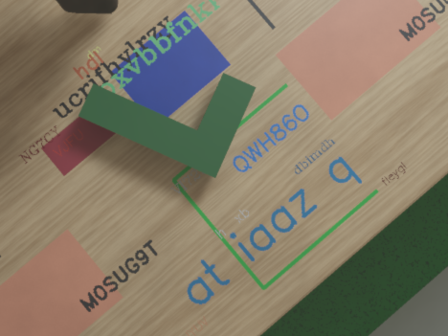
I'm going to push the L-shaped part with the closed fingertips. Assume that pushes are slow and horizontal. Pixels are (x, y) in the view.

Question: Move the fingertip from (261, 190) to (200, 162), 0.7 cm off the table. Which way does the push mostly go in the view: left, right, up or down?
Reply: left

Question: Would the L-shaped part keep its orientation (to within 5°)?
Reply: No.
